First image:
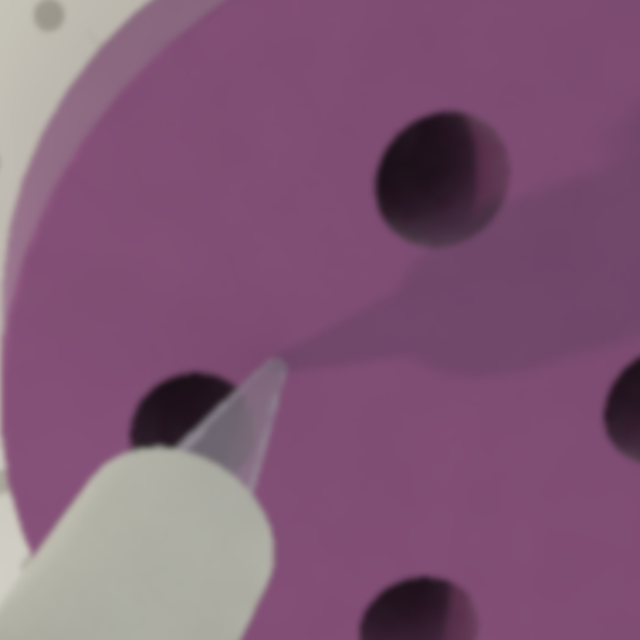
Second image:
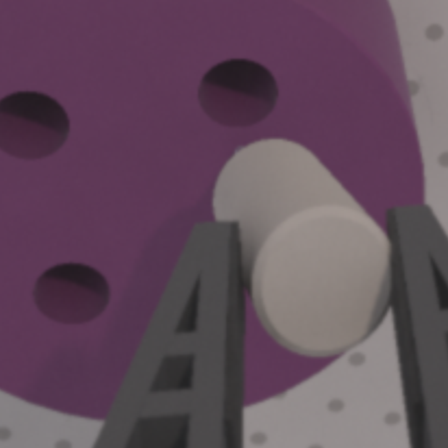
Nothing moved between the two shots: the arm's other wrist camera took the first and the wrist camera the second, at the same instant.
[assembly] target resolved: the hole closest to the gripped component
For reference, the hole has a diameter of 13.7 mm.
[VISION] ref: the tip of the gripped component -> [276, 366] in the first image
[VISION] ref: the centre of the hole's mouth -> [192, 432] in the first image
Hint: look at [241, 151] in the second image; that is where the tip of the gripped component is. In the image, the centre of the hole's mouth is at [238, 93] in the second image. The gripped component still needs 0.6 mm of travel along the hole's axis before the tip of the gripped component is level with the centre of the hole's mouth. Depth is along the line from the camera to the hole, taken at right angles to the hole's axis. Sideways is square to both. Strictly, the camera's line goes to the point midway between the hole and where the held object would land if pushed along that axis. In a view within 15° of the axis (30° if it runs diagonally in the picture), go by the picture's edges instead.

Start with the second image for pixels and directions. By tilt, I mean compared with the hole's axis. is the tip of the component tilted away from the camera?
yes
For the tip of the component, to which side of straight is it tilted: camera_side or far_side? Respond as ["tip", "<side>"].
["tip", "far_side"]
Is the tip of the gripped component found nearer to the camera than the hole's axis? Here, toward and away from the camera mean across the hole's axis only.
No
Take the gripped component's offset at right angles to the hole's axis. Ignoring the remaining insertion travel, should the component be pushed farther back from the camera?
No.
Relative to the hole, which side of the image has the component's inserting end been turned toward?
Left
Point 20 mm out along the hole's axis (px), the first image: [217, 505]
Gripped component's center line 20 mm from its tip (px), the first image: [224, 454]
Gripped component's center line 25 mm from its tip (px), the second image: [261, 182]
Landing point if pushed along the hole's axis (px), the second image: [241, 149]
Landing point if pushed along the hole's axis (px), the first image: [275, 364]
